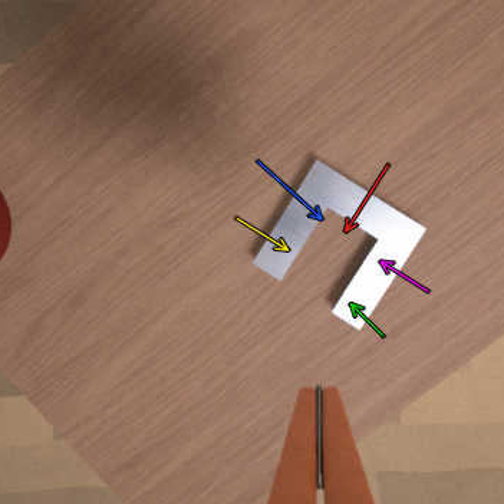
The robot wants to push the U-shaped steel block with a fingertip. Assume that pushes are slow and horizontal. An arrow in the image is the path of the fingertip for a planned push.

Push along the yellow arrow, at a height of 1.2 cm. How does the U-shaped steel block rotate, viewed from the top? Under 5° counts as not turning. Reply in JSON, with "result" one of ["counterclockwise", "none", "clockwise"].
{"result": "counterclockwise"}
